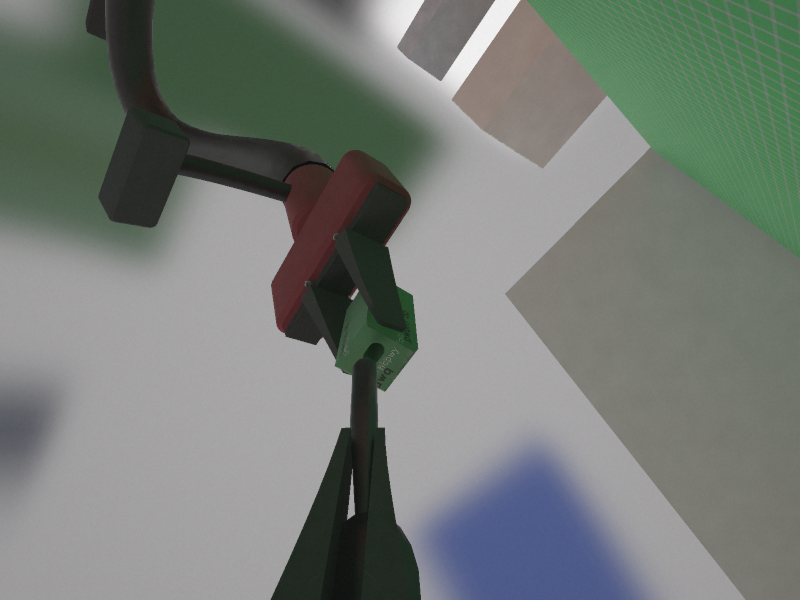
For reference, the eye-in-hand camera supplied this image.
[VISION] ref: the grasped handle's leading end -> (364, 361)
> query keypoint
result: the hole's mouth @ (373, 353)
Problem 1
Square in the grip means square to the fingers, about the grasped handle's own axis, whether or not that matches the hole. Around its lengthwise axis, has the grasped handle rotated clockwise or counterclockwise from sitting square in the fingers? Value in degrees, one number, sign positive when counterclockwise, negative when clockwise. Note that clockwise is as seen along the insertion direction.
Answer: 13
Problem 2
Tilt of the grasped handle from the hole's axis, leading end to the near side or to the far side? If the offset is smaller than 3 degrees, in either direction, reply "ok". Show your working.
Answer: Leading end at (364, 361)
50 mm back along its center line: (363, 454)
If it were straight, that would be at (355, 449)
The difference has a component of 4.8 px to the far side
At about 2.37 px/mm, that's 4.8 / 2.37 = 2.0 mm
Its rear end leans asin(2.0 / 50) = 2° that way, so its leading end points to the near side
Answer: ok
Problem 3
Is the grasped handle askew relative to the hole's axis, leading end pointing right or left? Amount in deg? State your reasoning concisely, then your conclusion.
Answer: Leading end at (364, 361)
50 mm back along its center line: (363, 454)
If it were straight, that would be at (355, 449)
The difference has a component of 8.6 px right
At about 3.15 px/mm, that's 8.6 / 3.15 = 2.7 mm
Its rear end leans asin(2.7 / 50) = 3° that way, so its leading end points left
Answer: left, 3 degrees
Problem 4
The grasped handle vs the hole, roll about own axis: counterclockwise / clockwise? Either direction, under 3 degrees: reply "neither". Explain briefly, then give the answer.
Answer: Across its leading end, its midline runs from (357, 362) to (371, 359)
Matched to the hole, that would run from (361, 366) to (368, 356)
So it's rolled about 43° clockwise
Answer: clockwise
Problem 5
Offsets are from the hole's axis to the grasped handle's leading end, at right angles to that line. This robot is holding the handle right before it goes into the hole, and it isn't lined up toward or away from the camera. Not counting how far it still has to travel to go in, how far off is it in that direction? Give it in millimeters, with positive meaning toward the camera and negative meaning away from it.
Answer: +2.0 mm
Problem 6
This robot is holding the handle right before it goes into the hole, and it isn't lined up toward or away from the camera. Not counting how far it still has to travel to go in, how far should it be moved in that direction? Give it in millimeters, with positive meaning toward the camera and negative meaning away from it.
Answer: -2.0 mm
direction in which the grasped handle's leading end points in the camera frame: [-0.07, -0.47, 0.88]
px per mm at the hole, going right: 2.3
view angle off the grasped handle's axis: 36 degrees
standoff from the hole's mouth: 9.7 mm
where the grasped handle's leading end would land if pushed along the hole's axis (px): (365, 348)
